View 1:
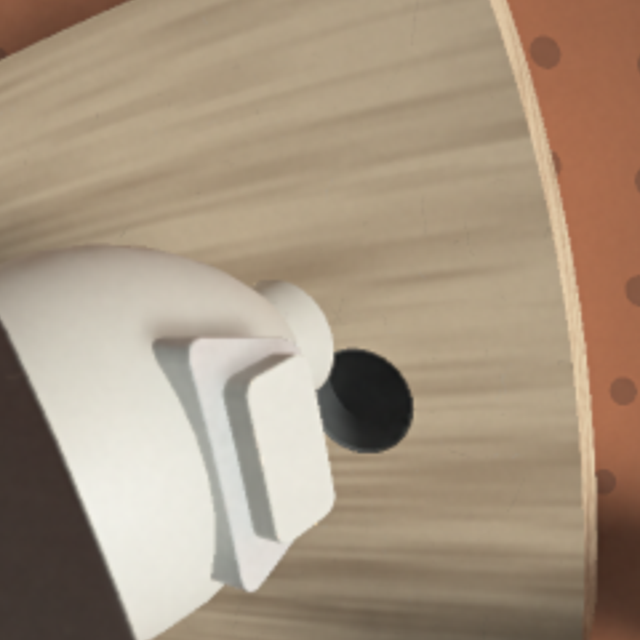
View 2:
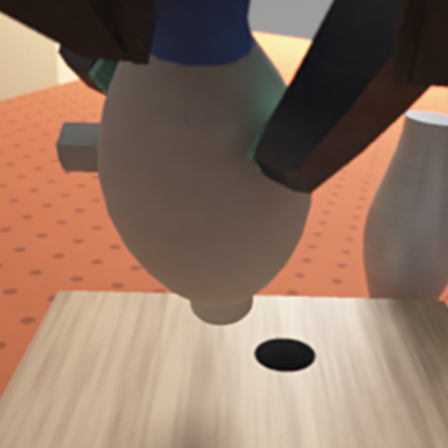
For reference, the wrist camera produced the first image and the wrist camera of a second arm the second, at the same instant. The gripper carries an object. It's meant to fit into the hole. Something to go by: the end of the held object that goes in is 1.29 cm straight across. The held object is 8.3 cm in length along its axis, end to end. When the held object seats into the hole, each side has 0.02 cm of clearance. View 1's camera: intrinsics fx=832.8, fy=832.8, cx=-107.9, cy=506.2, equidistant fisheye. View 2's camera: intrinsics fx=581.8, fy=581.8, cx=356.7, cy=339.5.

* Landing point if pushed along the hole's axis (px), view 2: [222, 357]
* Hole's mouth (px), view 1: [360, 402]
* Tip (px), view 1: [287, 335]
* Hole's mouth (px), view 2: [285, 354]
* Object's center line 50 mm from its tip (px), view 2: [200, 67]
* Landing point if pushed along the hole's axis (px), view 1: [324, 295]
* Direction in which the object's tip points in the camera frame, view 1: [0.86, -0.43, 0.29]
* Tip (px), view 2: [222, 303]
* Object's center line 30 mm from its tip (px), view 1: [76, 448]
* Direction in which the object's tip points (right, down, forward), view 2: [-0.11, 0.64, 0.76]
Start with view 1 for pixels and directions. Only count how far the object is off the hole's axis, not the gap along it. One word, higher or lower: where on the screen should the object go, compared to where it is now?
lower
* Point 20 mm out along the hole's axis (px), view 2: [290, 275]
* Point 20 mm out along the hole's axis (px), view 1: [309, 481]
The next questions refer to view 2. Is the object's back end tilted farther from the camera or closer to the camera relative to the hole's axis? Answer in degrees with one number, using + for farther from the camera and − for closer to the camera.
-17.8
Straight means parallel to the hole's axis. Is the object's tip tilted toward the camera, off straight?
No.
